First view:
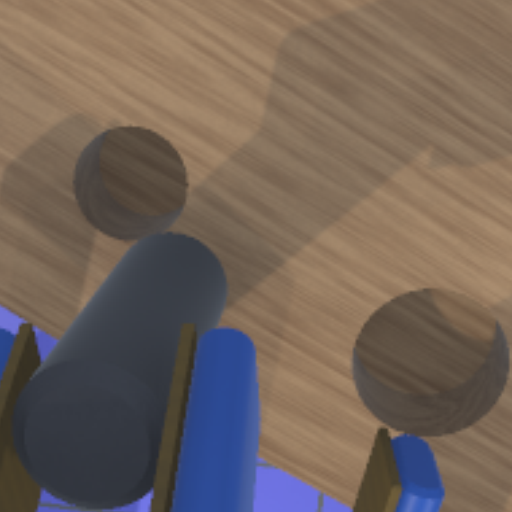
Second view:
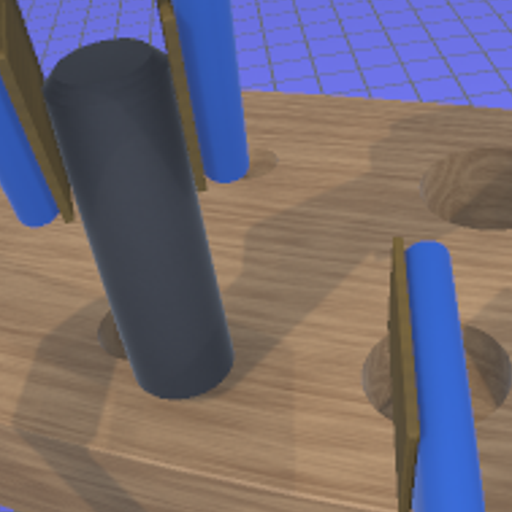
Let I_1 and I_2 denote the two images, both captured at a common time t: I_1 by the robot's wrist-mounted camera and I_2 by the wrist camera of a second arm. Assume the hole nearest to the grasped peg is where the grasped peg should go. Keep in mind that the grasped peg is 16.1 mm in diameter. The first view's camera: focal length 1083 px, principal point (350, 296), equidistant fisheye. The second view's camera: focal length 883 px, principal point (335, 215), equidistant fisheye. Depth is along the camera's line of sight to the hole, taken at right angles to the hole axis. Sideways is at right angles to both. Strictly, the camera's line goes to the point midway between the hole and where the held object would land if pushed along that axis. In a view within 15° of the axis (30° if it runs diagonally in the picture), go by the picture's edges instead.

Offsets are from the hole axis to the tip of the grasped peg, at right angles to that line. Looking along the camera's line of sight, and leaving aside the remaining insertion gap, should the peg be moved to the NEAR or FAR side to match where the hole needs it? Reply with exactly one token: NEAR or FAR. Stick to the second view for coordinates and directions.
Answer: FAR

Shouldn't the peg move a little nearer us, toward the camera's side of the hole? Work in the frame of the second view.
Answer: No

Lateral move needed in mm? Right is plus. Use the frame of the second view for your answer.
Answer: -4.4 mm

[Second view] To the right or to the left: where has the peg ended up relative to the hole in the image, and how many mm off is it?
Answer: To the right, 4.4 mm

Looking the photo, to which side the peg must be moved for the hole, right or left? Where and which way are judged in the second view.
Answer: Left
